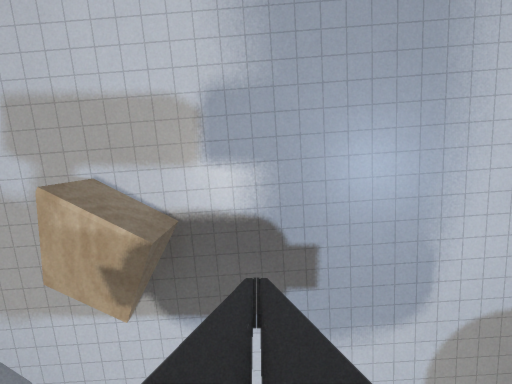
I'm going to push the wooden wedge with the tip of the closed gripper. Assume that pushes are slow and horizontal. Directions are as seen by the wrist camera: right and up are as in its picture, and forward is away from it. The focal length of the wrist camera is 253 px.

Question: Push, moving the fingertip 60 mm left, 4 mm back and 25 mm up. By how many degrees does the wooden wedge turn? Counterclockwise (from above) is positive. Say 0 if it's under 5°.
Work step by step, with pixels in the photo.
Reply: The push goes from (256, 282) to (110, 224).
In the photo, it goes mostly left.
The center of mass is at (105, 245).
The push's line passes above the center of mass.
Pushing left, above the center of mass, turns it counterclockwise.
Answer: 38

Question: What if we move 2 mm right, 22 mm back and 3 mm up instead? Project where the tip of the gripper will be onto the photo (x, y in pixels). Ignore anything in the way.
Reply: (262, 297)

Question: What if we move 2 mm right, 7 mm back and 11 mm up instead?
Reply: (261, 261)

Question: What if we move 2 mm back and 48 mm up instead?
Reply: (256, 168)
